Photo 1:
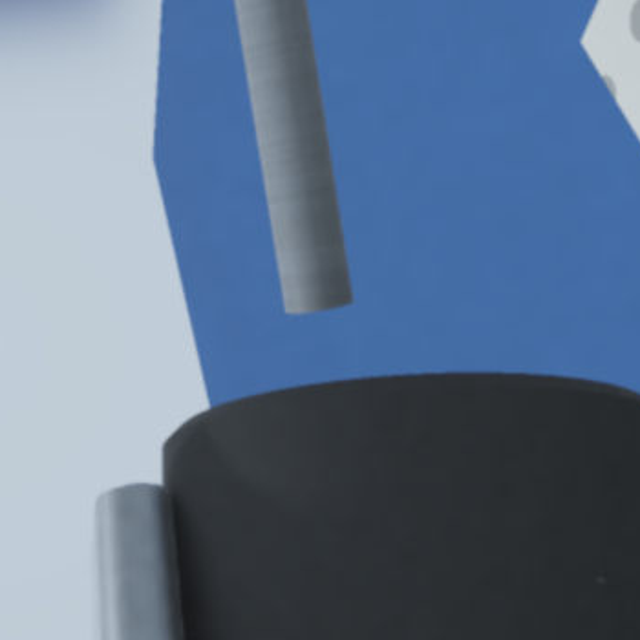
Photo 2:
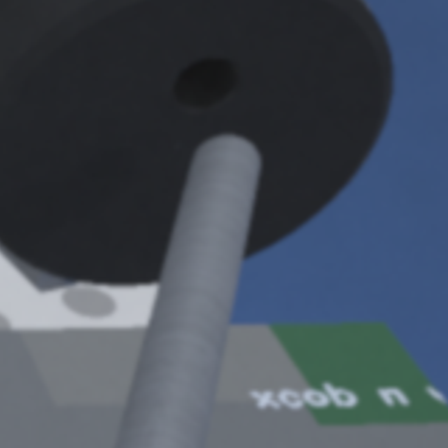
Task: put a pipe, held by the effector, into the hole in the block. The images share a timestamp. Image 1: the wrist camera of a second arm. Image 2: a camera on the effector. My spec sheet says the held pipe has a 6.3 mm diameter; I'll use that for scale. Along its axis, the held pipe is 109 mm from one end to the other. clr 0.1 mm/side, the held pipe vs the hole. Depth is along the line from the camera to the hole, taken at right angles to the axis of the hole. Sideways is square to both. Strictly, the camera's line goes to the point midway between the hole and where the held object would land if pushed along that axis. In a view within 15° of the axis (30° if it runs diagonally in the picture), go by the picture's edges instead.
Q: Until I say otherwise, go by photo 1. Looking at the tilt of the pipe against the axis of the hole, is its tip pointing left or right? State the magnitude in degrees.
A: 5 degrees right

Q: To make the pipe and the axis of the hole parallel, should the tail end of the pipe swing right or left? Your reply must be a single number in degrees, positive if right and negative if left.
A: 5

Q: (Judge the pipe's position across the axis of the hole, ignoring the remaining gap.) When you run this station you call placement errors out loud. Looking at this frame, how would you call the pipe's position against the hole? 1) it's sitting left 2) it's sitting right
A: 2

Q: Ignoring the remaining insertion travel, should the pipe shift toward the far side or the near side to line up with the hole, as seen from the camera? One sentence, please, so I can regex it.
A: It should shift toward the far side.

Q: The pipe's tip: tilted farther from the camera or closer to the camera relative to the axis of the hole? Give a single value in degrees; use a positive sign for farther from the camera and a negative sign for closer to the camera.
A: 27

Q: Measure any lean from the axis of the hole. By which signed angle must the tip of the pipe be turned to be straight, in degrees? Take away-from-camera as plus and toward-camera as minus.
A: -27°
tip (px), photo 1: [319, 306]
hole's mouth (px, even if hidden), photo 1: [312, 431]
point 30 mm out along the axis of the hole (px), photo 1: [293, 143]
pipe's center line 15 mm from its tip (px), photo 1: [294, 151]
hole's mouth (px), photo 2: [206, 85]
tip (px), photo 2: [225, 165]
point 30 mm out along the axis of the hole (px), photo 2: [297, 274]
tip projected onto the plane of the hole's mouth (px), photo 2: [192, 94]
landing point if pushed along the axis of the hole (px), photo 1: [328, 428]
